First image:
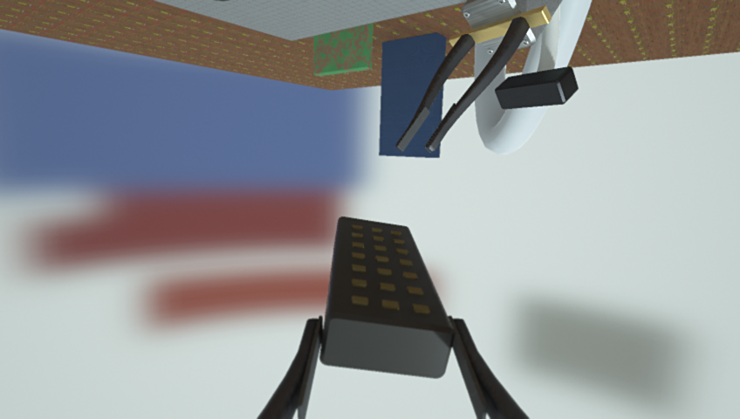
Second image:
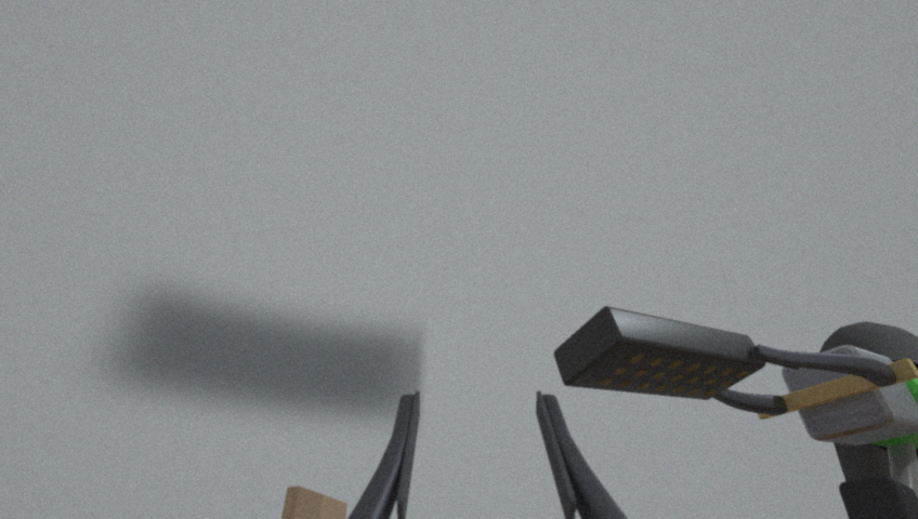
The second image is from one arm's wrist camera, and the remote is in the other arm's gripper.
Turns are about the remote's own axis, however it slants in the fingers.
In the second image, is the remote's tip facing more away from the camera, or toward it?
toward
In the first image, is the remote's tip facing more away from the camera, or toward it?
away
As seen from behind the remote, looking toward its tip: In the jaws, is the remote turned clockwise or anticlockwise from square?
clockwise
